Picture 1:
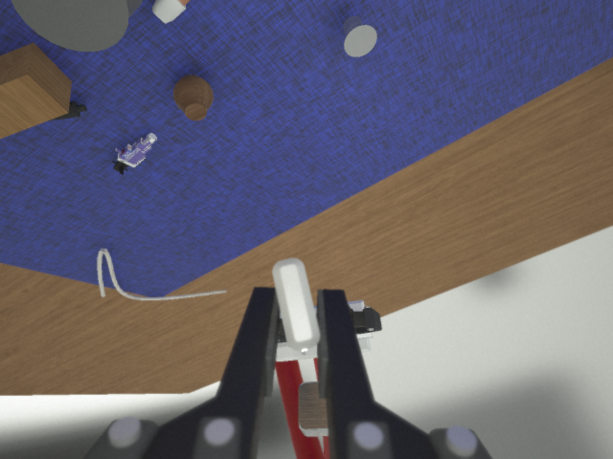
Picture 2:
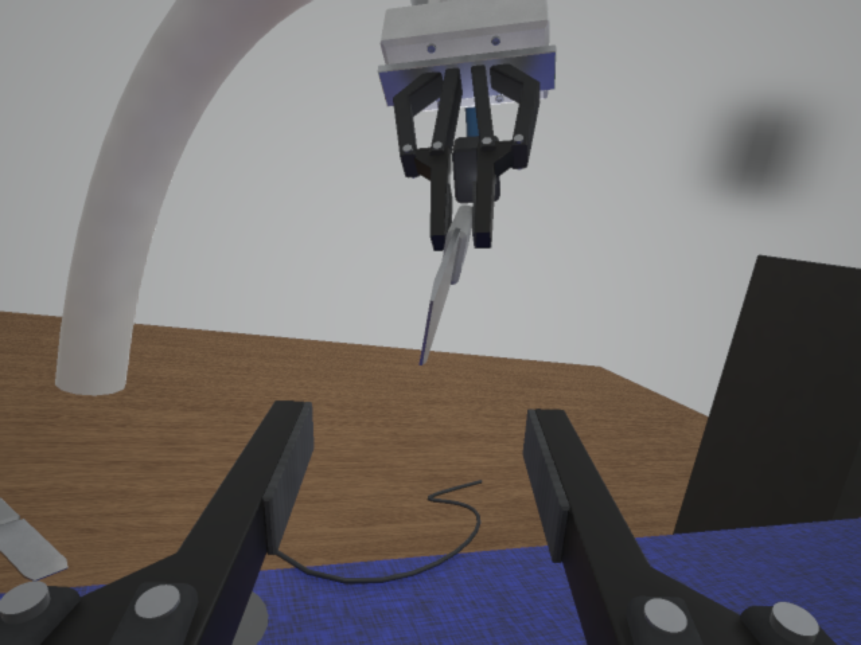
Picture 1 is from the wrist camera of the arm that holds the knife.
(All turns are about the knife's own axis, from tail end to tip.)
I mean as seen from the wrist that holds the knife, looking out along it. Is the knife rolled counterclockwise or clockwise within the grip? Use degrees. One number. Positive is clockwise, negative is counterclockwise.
-15
